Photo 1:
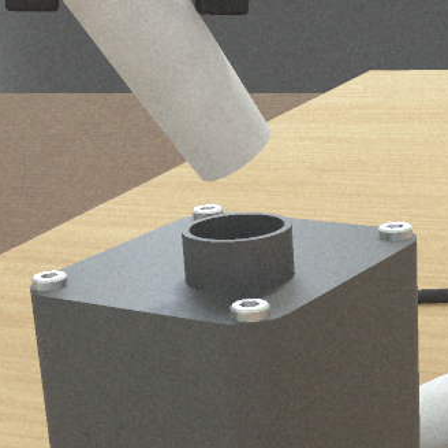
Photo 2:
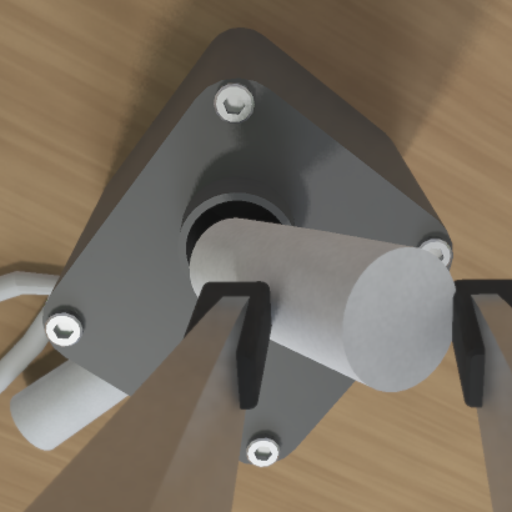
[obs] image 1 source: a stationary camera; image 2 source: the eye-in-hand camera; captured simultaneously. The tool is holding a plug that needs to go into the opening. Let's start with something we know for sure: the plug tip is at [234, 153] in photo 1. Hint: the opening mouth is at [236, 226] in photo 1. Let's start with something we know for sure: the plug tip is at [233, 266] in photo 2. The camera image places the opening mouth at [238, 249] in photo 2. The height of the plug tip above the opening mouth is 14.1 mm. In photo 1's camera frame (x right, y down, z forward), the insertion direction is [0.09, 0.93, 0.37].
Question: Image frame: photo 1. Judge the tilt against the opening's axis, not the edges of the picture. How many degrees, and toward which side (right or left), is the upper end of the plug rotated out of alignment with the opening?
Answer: 29° to the left
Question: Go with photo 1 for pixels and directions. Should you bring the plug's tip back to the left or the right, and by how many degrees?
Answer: The left, 29°
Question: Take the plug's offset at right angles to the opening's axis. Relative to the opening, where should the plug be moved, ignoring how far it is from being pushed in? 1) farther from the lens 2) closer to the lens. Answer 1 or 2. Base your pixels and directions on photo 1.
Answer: 1
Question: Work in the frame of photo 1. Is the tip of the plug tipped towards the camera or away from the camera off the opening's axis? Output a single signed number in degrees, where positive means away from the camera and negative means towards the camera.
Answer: 12
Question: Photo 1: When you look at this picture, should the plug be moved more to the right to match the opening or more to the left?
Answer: left
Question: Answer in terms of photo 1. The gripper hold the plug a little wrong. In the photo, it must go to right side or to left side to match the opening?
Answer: Left side
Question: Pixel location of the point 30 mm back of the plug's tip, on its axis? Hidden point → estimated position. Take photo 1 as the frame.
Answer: [139, 16]
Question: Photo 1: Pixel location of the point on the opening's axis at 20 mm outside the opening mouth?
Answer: [229, 118]
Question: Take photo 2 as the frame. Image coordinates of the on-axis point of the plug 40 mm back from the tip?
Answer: [391, 316]
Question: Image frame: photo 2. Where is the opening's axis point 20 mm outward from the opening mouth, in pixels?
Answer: [236, 295]
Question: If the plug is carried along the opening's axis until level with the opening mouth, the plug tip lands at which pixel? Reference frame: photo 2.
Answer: [234, 236]
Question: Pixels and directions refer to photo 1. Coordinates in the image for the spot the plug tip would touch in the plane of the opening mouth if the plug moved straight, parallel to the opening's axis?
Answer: [240, 229]
